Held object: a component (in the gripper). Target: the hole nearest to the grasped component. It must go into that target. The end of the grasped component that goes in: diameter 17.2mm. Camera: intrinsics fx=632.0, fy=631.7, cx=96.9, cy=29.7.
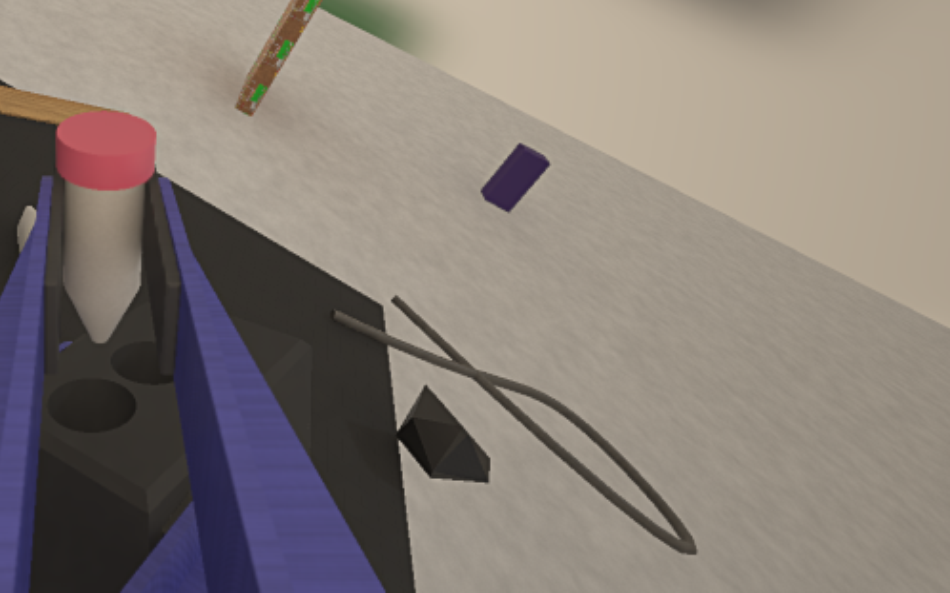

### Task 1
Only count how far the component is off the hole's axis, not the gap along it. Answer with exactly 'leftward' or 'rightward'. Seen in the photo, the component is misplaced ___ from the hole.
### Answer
rightward
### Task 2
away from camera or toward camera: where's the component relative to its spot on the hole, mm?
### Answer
away from camera, 1.3 mm
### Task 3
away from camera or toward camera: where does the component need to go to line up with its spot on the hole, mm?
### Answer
toward camera, 1.3 mm
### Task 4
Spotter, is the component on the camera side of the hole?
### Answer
No
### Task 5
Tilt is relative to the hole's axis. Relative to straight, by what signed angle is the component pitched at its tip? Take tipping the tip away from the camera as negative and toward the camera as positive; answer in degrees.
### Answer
-16°
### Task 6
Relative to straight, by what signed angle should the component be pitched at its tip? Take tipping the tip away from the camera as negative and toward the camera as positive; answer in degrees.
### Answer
+16°
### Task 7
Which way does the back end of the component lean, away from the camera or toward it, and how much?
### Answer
Toward the camera, 16 degrees.
